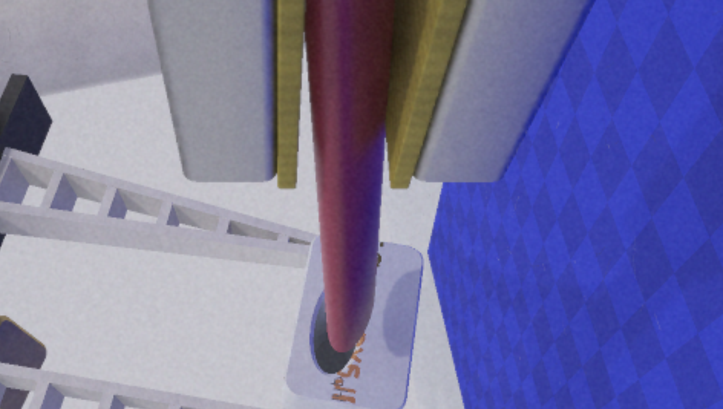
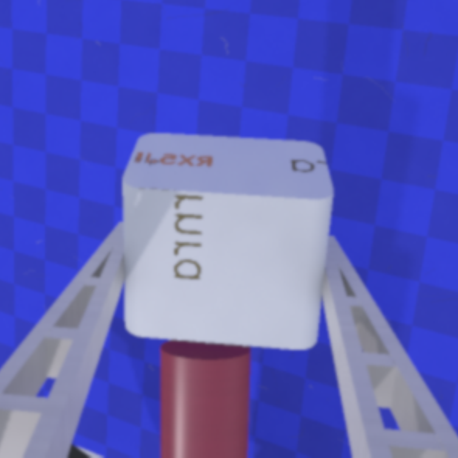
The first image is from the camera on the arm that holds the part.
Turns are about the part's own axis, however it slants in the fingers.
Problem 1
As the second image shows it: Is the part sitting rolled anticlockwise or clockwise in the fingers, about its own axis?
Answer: Anticlockwise
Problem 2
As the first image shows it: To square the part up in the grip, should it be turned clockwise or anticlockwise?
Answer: Anticlockwise
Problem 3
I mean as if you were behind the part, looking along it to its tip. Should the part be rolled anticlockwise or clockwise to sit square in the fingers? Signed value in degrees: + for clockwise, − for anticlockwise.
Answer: -15
